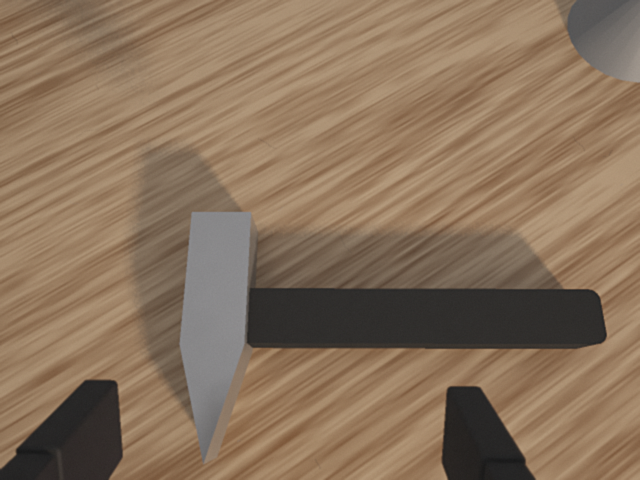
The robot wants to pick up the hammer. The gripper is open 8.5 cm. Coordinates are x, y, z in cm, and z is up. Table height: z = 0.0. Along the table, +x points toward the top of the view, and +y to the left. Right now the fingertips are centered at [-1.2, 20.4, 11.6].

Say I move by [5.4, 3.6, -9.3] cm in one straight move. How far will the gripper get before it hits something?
About 10.8 cm

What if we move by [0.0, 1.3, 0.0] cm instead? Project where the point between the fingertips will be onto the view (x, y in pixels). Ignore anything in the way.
[233, 422]

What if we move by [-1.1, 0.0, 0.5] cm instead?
[279, 469]
